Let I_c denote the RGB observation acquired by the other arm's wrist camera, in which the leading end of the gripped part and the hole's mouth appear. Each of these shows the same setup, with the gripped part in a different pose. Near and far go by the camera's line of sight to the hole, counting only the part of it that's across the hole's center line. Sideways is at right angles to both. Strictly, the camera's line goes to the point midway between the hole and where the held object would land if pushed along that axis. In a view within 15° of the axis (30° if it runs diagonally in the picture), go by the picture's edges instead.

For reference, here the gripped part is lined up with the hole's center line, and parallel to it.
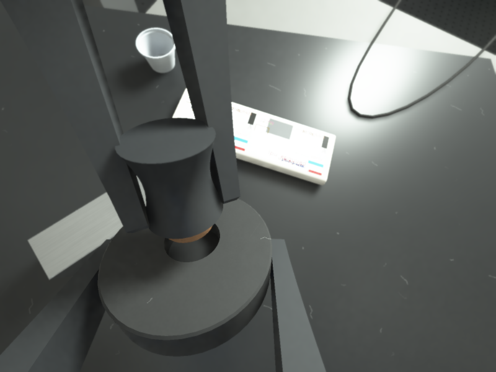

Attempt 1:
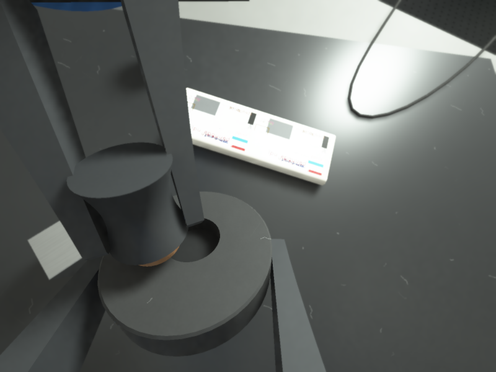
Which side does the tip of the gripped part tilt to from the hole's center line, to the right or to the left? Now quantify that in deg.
0°
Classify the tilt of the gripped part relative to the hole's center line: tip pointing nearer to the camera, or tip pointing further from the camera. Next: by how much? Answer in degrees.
0°
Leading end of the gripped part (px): [155, 244]
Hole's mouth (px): [192, 237]
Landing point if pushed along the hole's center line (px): [157, 248]
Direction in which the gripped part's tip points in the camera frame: [0.00, 0.79, 0.62]
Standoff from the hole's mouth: 3 mm

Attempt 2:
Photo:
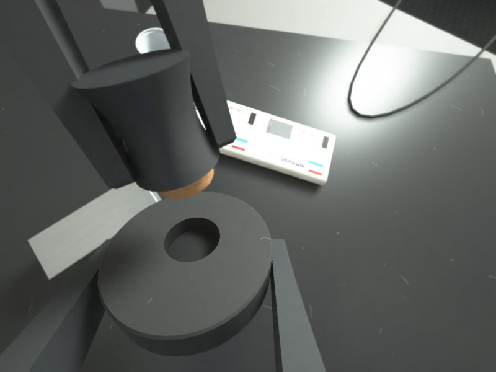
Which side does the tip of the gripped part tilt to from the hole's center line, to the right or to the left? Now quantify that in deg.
Right, 10°
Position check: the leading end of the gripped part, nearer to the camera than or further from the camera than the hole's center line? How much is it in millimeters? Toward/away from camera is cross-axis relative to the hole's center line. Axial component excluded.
Further, 1 mm
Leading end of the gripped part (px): [186, 179]
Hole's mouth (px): [192, 237]
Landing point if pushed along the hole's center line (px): [198, 233]
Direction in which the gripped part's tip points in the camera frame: [0.16, 0.74, 0.65]
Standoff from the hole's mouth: 29 mm

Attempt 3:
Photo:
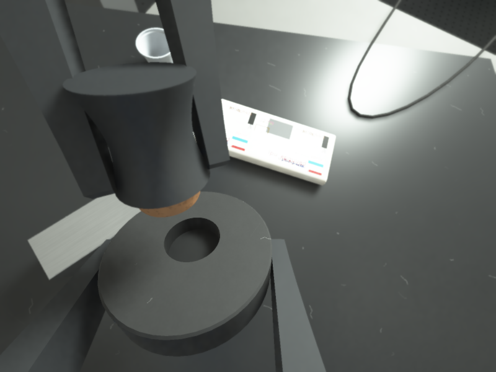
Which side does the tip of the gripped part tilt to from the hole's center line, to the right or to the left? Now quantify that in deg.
0°
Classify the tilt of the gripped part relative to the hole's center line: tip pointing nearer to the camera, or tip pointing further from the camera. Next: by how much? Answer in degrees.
0°
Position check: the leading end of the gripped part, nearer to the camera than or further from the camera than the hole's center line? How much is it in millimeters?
Nearer, 3 mm
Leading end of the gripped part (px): [169, 196]
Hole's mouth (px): [192, 237]
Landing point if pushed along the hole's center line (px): [184, 246]
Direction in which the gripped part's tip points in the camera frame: [0.00, 0.79, 0.62]
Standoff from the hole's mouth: 27 mm

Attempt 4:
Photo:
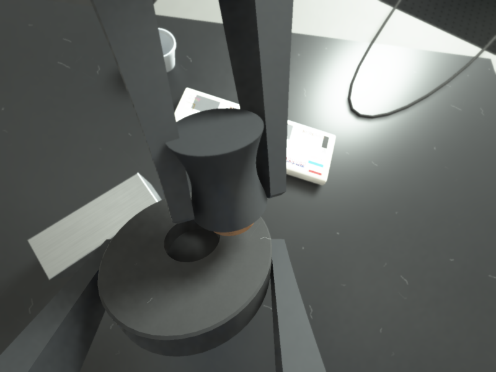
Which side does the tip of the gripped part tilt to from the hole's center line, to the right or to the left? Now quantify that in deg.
Right, 5°
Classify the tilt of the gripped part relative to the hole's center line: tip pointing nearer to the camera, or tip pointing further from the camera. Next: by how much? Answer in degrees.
Further, 1°
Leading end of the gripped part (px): [231, 215]
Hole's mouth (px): [192, 237]
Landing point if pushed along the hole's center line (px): [233, 236]
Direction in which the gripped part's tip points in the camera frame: [0.07, 0.76, 0.64]
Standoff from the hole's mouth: 12 mm

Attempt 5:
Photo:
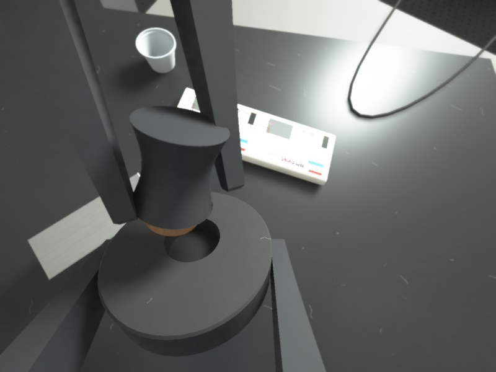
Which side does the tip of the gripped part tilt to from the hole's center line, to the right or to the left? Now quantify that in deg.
Left, 16°
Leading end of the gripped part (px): [172, 217]
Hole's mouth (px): [192, 237]
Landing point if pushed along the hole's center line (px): [179, 240]
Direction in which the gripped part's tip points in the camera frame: [-0.26, 0.82, 0.51]
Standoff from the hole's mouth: 14 mm

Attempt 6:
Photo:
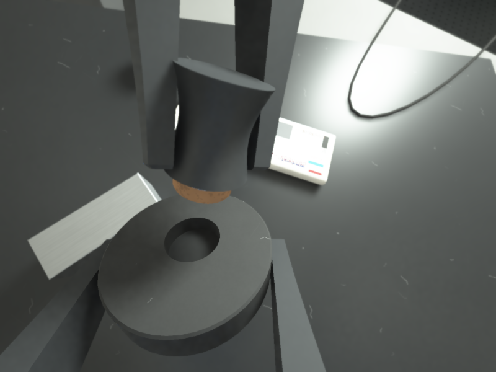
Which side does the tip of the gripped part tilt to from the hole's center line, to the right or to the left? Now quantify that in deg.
Left, 18°
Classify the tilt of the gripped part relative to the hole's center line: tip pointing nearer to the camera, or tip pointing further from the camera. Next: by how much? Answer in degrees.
Nearer, 3°
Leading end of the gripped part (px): [202, 186]
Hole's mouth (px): [192, 237]
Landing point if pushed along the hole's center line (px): [210, 236]
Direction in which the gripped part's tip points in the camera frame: [-0.27, 0.83, 0.48]
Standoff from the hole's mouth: 27 mm

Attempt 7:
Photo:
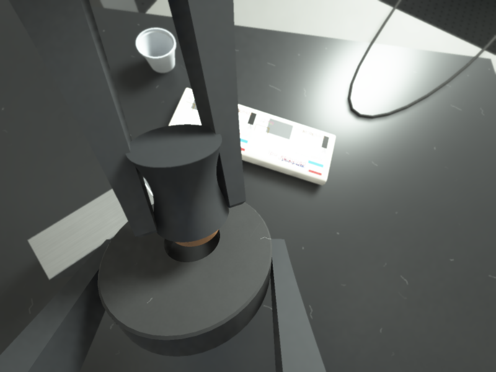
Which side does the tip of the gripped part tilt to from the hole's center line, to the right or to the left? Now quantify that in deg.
0°
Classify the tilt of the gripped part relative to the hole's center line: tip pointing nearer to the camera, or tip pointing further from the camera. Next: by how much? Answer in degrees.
Nearer, 2°
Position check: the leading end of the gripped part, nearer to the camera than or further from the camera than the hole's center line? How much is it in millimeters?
Nearer, 1 mm
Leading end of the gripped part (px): [195, 227]
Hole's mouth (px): [192, 237]
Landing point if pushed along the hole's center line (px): [197, 238]
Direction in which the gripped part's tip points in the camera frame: [0.01, 0.81, 0.59]
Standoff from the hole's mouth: 7 mm
